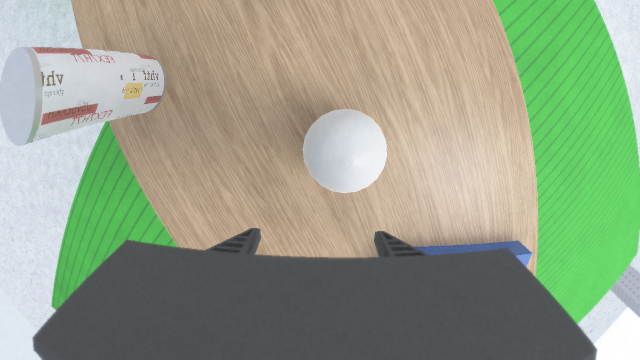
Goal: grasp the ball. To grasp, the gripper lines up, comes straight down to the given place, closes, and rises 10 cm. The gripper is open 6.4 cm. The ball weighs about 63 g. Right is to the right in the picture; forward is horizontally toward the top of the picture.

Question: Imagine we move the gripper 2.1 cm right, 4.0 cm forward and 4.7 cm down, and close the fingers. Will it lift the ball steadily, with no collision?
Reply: Yes

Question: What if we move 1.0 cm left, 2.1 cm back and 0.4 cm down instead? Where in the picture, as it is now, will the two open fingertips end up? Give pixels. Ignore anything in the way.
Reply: (250, 259) and (353, 262)

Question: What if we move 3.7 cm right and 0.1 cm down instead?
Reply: (325, 233) and (432, 232)

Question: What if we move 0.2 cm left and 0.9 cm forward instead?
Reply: (254, 218) and (371, 221)

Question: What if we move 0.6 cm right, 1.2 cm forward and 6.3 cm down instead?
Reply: (283, 177) and (367, 179)
